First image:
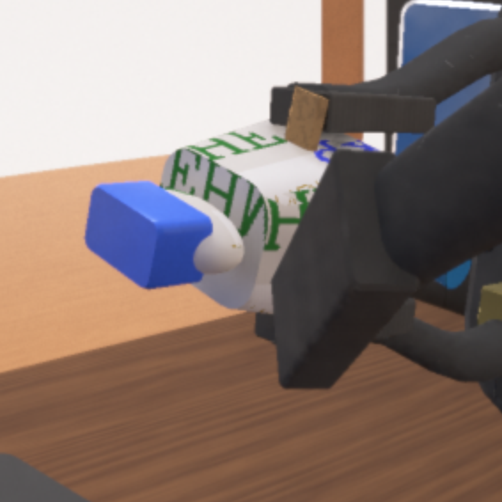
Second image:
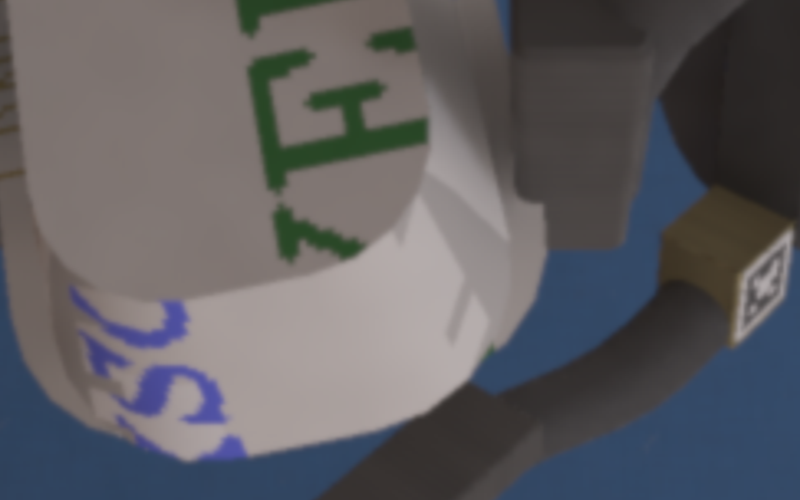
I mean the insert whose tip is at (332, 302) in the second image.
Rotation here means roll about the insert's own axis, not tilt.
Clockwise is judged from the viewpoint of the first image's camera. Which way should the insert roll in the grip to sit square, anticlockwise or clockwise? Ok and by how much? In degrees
anticlockwise, 12.3°
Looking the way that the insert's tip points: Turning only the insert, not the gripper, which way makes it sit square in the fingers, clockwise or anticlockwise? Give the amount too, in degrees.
clockwise, 12.3°
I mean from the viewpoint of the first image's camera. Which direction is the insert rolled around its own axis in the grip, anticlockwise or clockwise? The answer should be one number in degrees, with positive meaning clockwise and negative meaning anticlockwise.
12.3
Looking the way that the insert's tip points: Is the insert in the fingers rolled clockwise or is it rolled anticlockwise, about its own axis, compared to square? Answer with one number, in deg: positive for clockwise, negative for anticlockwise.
-12.3
